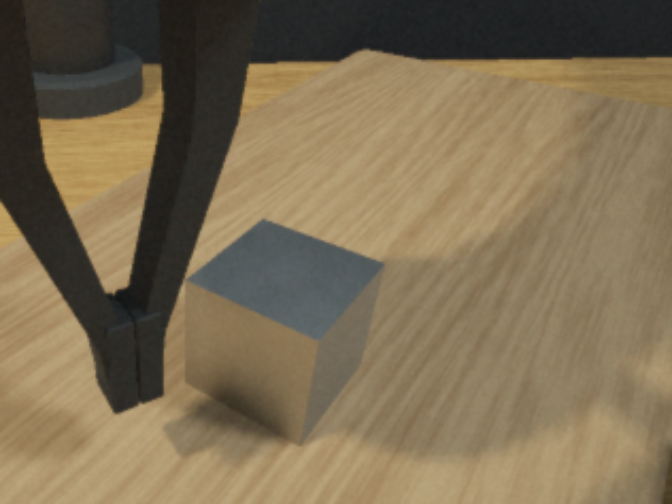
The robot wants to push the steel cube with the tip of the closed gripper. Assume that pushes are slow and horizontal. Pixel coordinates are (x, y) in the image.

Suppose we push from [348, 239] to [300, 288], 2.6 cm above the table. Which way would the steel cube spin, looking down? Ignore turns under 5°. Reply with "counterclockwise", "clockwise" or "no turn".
no turn
